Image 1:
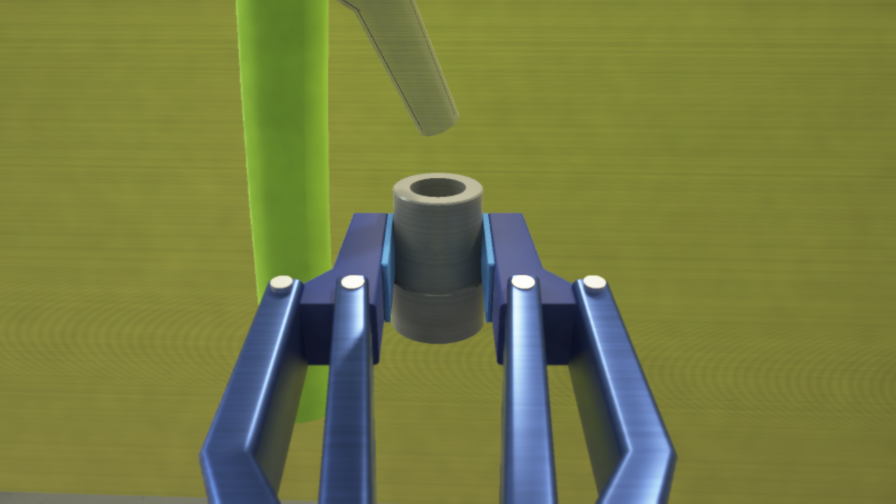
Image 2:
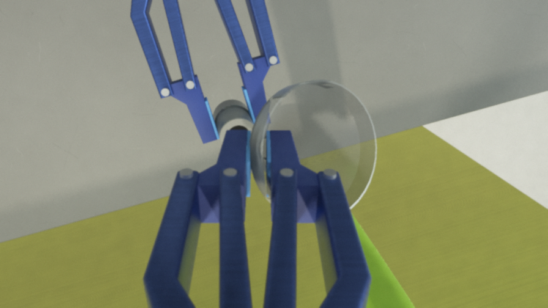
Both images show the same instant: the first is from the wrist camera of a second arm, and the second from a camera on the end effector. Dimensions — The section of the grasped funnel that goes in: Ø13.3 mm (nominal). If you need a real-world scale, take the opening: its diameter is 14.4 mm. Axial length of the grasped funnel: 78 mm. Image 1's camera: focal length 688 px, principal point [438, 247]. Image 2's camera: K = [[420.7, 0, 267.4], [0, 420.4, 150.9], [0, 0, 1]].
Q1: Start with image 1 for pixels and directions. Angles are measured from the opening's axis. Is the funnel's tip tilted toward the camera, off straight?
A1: No.

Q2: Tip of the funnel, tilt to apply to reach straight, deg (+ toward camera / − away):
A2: 13°

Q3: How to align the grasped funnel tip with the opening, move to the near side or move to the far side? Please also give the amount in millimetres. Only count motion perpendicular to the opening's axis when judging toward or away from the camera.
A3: 0.2 mm to the near side

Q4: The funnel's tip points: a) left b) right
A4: b

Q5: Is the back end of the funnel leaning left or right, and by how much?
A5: Left, 23°
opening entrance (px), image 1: [437, 187]
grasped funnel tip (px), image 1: [438, 123]
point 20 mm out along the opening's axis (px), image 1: [437, 109]
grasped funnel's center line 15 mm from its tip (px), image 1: [414, 69]
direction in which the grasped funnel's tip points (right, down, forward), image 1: [0.38, 0.73, 0.57]
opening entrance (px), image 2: [238, 136]
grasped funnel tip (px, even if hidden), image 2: [241, 146]
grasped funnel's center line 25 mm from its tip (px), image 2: [262, 147]
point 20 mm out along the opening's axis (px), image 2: [243, 148]
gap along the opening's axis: 16.4 mm
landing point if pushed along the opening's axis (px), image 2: [238, 137]
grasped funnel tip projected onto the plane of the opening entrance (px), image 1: [438, 186]

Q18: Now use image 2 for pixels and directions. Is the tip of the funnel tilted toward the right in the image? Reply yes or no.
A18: no

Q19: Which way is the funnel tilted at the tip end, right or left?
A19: Left
